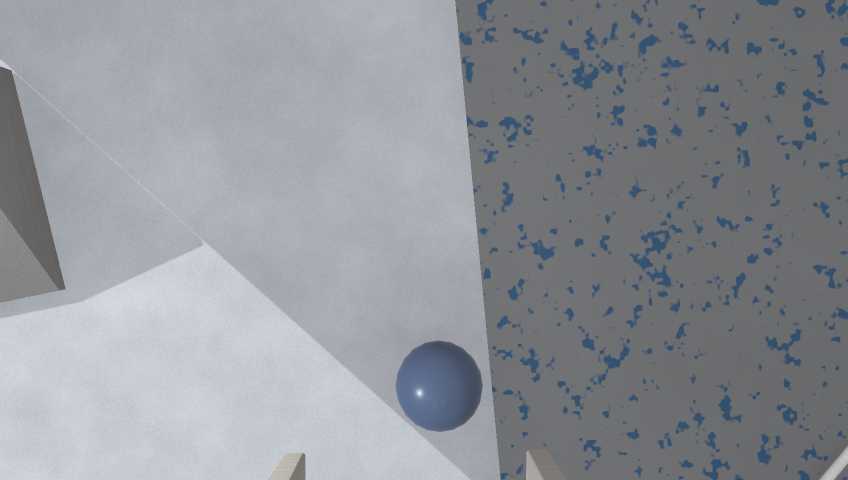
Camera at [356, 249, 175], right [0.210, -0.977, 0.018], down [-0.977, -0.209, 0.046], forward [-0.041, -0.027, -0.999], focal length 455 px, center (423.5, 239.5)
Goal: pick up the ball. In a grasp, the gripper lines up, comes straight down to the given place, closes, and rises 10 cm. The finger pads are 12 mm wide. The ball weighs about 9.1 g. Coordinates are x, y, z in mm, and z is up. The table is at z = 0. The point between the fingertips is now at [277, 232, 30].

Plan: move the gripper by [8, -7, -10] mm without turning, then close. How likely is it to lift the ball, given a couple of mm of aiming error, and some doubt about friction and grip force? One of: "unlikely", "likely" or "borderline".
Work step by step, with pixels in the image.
Open fingertips: [337, 435] and [545, 432]
Their height above the table: 20 mm
Way in: clear.
The fingers overlap it by 7 mm from their tips.
They meet a corner or a slope.
That's too steep for friction to hold.
Answer: unlikely
